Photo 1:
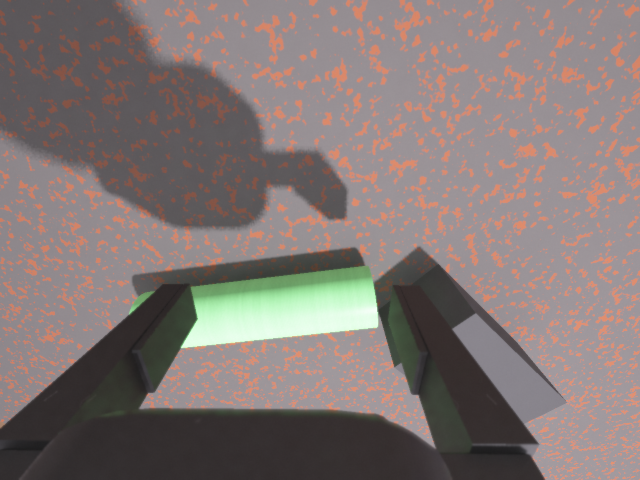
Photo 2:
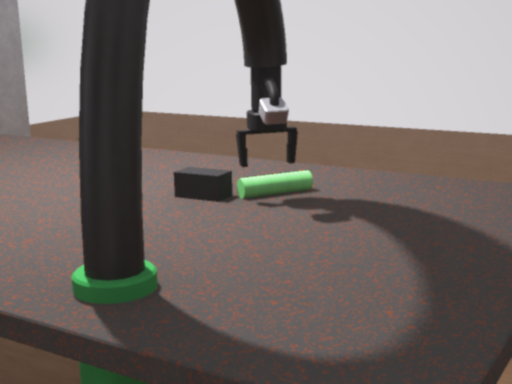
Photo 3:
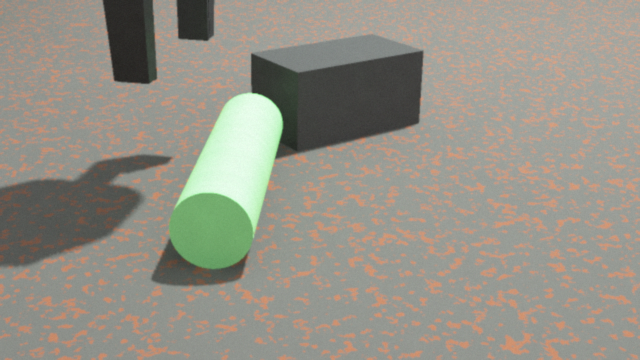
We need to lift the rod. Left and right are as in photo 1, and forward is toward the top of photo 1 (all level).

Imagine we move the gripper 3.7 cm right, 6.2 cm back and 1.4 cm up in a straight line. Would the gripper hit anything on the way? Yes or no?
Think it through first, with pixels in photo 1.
Path of the gripper's tip: [292, 301] to [389, 450]
Height above the table: 5.7 cm to 7.1 cm
Nothing is in the way.
Answer: No
